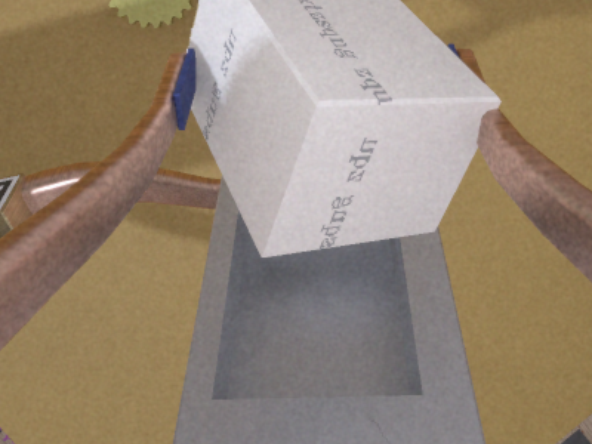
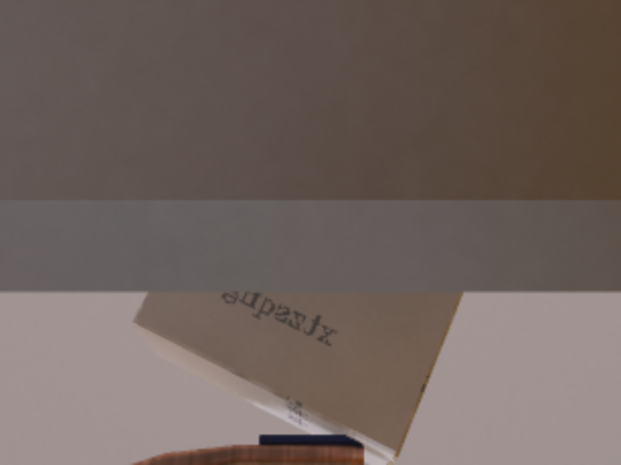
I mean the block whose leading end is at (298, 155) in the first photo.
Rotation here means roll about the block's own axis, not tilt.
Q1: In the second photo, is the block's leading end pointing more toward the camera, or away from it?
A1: toward

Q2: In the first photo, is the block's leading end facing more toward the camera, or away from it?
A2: away

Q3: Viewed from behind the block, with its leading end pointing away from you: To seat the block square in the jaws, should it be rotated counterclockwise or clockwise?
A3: clockwise
